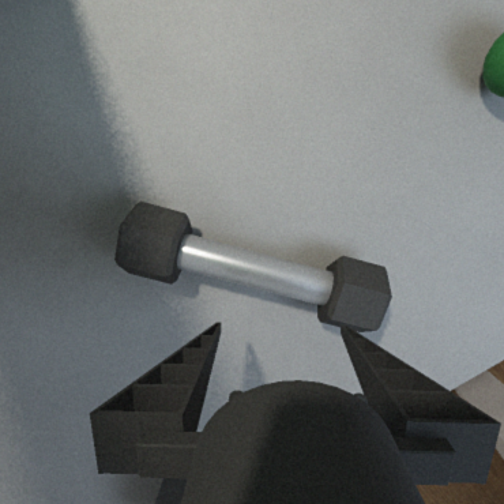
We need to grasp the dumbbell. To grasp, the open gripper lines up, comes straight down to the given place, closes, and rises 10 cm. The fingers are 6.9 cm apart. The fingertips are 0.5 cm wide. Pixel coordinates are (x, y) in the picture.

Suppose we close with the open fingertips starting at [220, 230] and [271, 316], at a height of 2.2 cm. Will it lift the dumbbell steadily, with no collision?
No
